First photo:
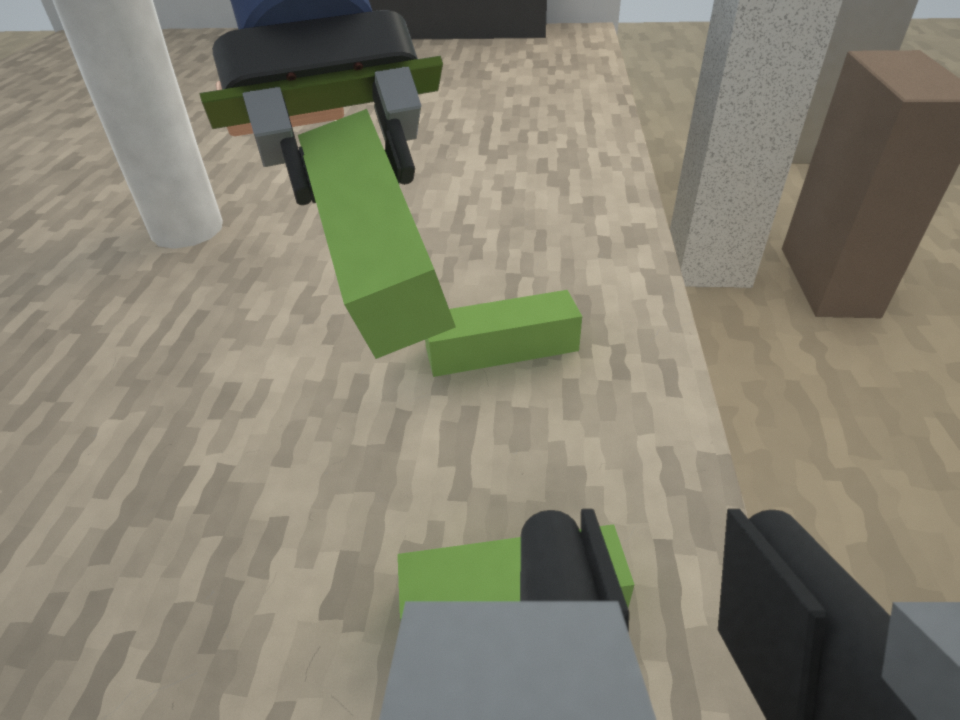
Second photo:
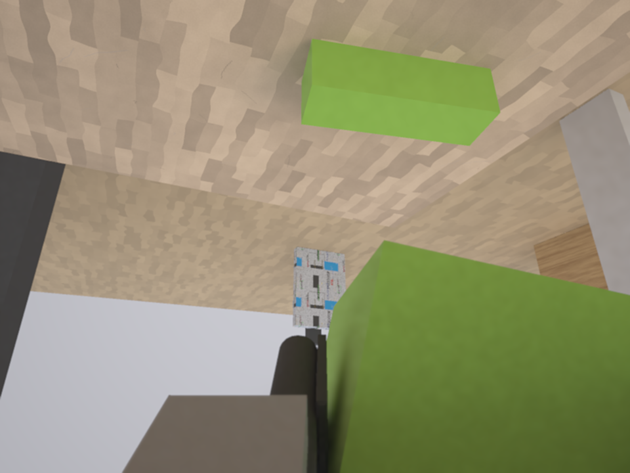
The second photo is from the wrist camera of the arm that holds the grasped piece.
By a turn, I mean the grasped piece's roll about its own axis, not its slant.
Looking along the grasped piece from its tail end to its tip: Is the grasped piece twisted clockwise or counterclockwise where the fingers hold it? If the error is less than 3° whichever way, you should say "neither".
Clockwise
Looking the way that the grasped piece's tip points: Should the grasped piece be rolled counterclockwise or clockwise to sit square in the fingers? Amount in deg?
Counterclockwise, 13°
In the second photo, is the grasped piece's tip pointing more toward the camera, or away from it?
Away
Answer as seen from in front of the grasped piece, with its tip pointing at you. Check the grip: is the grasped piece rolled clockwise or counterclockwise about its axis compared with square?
Counterclockwise
